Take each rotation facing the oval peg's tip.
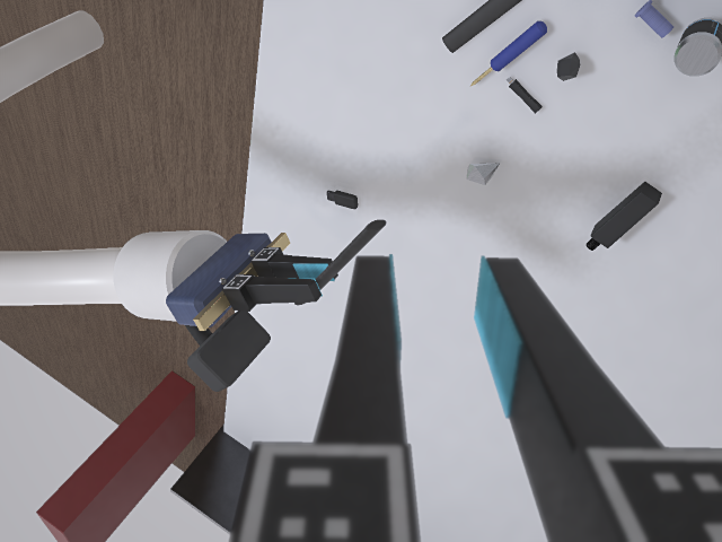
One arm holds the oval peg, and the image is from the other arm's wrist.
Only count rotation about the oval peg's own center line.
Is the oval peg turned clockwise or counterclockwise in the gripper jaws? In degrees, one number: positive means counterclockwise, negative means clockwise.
-20
